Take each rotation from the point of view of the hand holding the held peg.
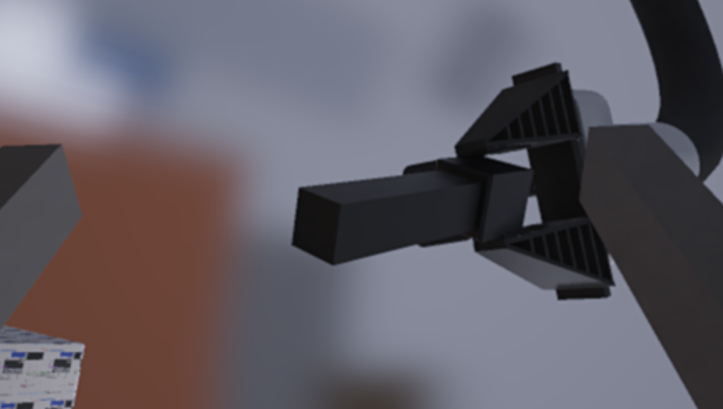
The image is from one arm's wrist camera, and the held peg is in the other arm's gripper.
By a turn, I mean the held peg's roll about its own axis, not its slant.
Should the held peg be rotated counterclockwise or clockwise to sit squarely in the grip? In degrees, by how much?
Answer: clockwise, 24°
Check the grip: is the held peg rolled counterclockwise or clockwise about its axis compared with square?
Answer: counterclockwise
